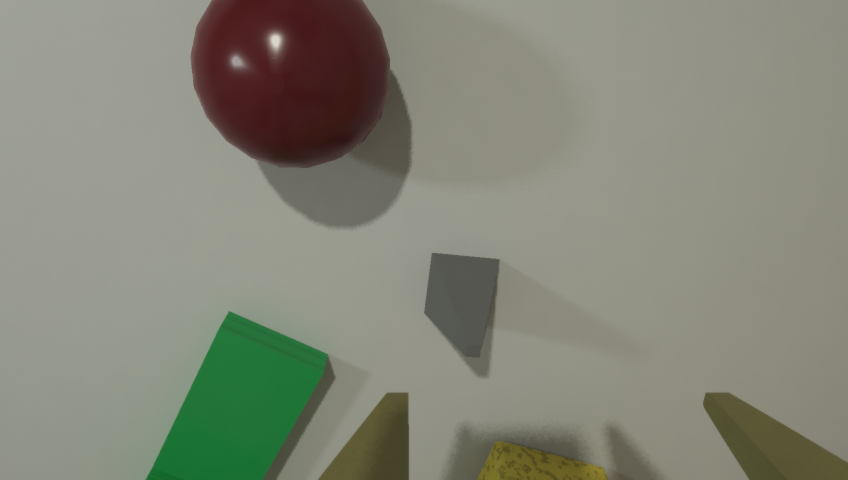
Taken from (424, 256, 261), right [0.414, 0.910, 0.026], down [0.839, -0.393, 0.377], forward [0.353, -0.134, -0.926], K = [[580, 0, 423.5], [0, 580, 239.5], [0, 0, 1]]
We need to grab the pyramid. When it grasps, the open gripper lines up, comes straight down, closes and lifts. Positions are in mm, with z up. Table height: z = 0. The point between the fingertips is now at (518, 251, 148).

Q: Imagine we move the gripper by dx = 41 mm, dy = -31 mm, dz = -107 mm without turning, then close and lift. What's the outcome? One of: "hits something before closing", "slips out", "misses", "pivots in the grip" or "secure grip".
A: secure grip

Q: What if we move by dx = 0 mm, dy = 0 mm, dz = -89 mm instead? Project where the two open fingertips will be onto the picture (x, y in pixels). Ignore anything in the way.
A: (408, 249) and (593, 251)
